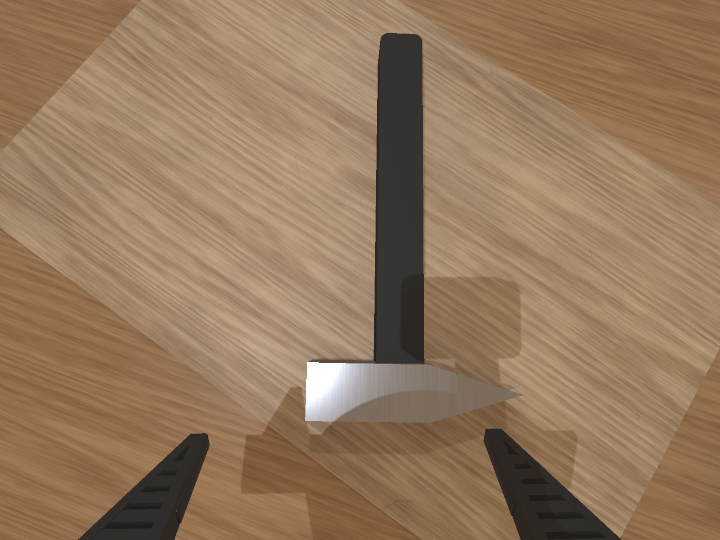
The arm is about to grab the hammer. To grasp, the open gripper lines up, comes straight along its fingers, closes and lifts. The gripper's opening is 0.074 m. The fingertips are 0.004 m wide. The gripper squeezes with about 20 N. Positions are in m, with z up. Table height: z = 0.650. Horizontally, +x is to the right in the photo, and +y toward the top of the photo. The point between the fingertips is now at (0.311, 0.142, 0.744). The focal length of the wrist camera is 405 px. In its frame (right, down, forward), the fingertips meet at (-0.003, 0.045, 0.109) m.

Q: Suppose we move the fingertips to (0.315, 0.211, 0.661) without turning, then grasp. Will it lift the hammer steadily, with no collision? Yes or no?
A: No

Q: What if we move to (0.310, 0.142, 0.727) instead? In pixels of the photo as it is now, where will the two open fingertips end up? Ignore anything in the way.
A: (223, 424) and (460, 421)

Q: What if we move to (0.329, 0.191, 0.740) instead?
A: (283, 262) and (528, 261)

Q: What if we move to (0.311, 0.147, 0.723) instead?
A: (231, 407) and (462, 404)

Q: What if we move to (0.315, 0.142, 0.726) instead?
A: (242, 424) and (477, 420)
